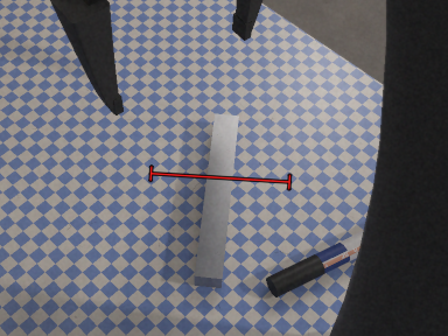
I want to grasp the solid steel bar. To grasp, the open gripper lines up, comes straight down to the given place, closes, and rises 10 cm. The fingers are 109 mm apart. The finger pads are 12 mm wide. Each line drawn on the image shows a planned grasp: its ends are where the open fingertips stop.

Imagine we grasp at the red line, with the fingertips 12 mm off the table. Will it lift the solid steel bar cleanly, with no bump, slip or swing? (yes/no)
yes
